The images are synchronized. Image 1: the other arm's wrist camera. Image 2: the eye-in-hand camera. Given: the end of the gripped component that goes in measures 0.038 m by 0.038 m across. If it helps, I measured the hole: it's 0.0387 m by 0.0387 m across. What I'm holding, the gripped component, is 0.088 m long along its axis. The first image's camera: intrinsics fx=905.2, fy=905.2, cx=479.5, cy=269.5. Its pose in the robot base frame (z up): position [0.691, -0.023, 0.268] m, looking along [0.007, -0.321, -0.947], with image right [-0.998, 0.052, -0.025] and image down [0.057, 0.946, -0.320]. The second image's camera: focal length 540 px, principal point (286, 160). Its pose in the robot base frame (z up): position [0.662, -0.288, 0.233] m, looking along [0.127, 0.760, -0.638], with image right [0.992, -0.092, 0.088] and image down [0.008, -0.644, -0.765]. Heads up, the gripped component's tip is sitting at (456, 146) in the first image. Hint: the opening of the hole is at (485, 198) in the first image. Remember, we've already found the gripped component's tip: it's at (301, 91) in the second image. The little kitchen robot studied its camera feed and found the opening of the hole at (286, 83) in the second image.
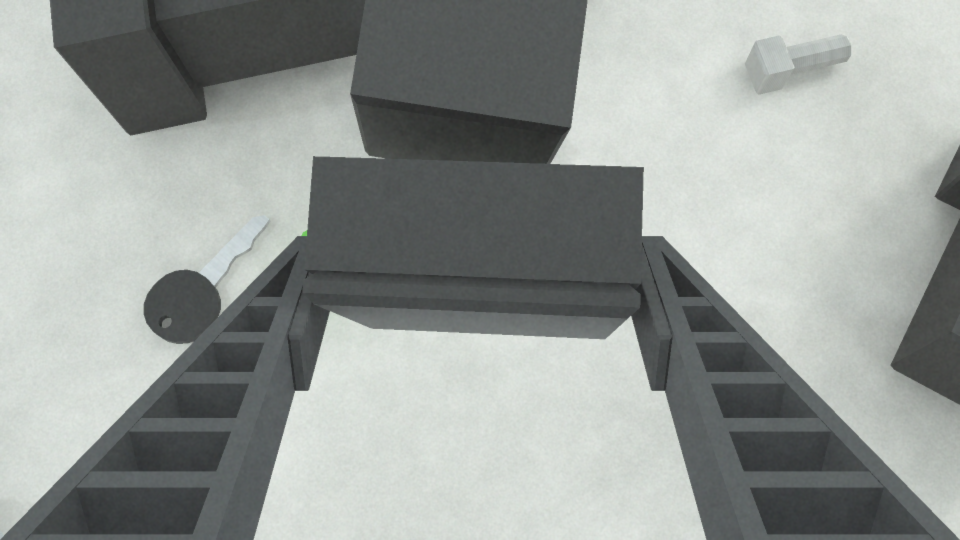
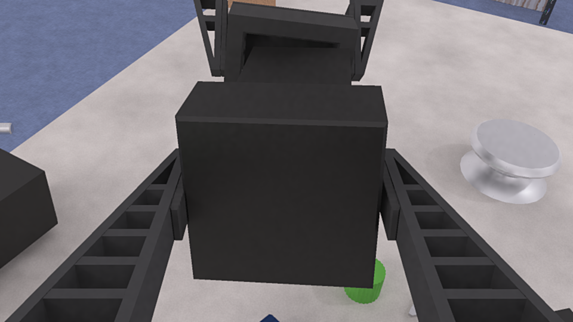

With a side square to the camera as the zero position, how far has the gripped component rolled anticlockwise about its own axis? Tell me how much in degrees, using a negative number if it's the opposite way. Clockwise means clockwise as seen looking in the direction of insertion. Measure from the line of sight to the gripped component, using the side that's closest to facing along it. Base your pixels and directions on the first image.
-0.2
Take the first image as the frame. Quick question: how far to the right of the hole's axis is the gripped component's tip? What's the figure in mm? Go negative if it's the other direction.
-6.1
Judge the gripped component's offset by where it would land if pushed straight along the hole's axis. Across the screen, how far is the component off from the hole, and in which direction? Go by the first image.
6.1 mm to the left
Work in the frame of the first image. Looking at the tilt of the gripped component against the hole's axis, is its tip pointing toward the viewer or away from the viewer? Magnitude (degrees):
0.5° away
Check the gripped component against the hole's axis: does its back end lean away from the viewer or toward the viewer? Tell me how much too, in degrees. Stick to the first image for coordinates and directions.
0.5° toward
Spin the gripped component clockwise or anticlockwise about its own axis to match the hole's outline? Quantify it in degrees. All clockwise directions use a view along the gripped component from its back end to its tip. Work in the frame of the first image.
7.2° clockwise
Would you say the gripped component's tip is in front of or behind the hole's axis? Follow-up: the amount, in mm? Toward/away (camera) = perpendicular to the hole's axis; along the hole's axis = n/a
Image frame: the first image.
0.2 mm in front
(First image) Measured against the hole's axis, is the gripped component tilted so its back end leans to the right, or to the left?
right
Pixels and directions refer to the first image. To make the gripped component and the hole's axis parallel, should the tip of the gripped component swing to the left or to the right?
right
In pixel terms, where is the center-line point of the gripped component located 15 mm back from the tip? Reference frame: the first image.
(467, 71)
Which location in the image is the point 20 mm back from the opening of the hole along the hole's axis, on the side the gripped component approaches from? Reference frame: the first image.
(491, 96)
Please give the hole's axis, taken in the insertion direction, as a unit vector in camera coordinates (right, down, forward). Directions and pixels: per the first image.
[-0.05, 0.99, -0.14]
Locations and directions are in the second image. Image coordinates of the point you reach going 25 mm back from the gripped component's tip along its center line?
(296, 115)
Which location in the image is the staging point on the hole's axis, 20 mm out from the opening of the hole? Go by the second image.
(286, 101)
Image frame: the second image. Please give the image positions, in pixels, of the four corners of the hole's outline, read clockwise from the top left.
(244, 33), (338, 44), (323, 128), (237, 119)
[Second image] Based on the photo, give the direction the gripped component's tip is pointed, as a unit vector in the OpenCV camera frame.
[0.09, -0.48, 0.88]
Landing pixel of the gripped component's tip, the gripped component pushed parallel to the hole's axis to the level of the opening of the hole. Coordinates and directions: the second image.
(300, 83)
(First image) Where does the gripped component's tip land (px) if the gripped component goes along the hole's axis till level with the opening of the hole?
(453, 196)
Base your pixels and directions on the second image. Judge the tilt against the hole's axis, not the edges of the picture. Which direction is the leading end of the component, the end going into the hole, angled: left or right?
right
